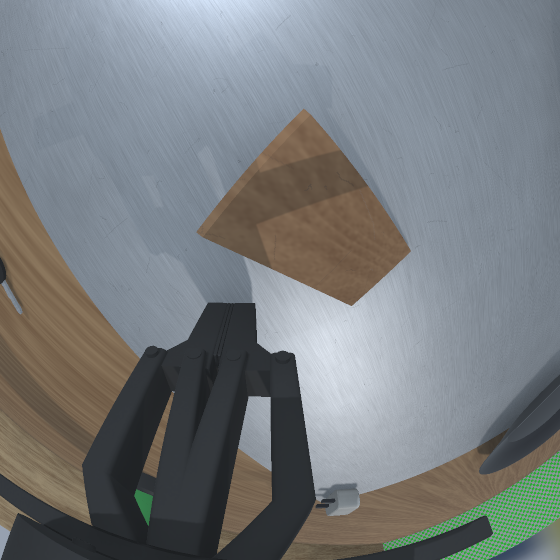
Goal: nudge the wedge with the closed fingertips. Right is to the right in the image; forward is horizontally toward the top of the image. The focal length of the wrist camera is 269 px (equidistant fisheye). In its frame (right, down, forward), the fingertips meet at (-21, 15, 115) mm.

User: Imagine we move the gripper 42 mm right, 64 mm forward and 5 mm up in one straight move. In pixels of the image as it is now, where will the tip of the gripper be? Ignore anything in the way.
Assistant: (343, 161)

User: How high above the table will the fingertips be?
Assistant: 12 mm

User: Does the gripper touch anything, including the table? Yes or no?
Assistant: Yes

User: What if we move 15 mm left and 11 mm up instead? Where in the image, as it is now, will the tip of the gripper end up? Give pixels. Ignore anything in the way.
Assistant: (193, 329)

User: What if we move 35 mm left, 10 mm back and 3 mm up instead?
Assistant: (162, 333)
